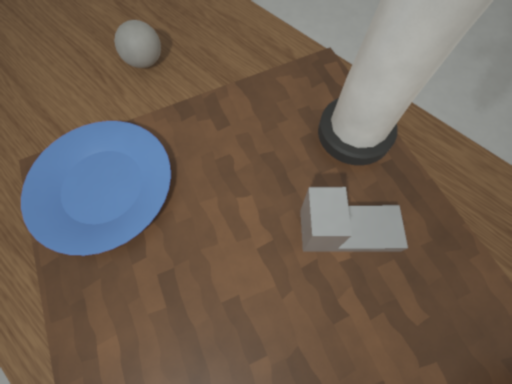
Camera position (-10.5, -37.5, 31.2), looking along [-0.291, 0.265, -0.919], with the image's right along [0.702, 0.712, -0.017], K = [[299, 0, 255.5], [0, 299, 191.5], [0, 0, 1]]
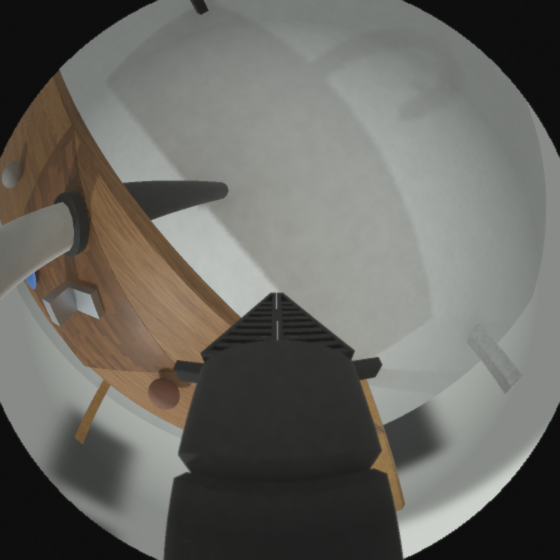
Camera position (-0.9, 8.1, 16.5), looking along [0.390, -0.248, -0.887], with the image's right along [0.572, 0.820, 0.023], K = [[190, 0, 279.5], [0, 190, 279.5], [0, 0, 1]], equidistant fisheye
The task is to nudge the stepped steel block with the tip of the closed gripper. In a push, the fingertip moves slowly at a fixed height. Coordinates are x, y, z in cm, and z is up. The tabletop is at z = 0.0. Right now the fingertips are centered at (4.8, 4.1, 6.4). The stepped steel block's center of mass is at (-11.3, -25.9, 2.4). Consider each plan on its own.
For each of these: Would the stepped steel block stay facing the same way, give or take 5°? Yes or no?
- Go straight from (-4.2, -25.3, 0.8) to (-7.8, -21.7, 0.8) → No
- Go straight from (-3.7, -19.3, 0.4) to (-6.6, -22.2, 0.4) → Yes
